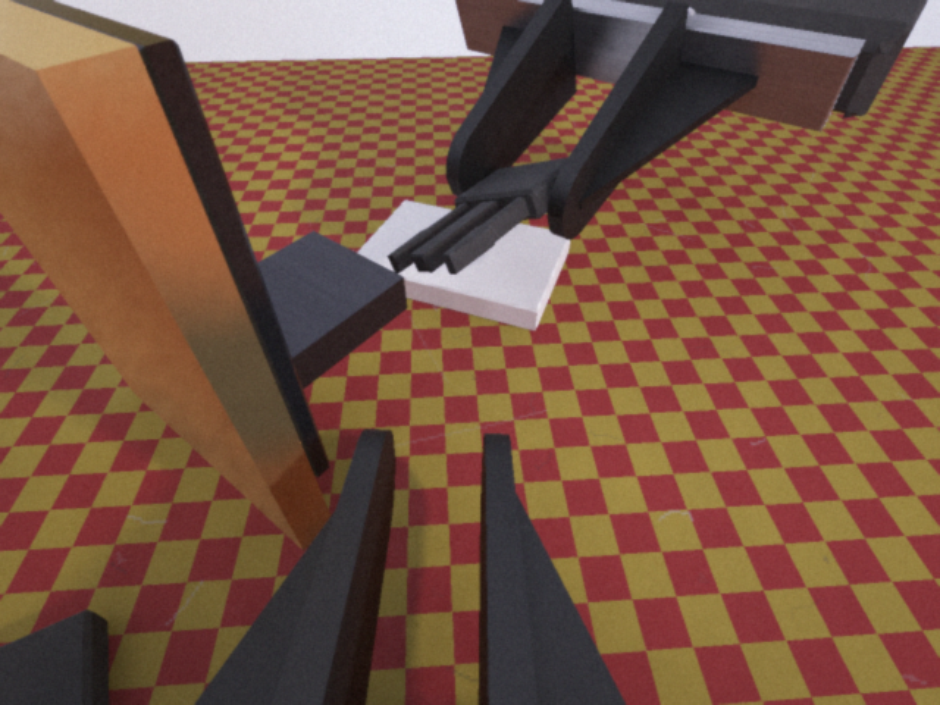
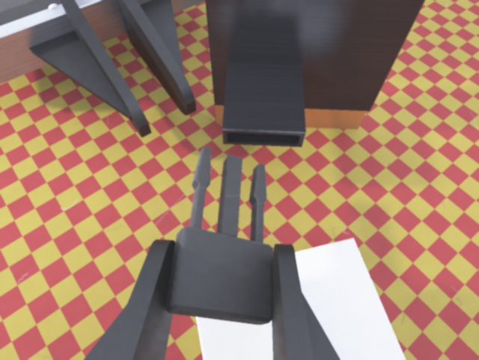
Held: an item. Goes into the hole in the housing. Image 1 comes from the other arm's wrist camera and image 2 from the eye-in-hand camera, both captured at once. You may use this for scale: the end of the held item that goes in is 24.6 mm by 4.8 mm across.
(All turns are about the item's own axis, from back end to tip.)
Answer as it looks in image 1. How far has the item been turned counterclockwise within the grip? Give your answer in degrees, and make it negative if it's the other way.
25

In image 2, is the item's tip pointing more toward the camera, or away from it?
away

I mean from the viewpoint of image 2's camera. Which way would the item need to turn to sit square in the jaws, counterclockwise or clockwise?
counterclockwise

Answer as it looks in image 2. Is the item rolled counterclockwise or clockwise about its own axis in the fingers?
clockwise

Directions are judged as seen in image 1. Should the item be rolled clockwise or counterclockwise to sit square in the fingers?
clockwise
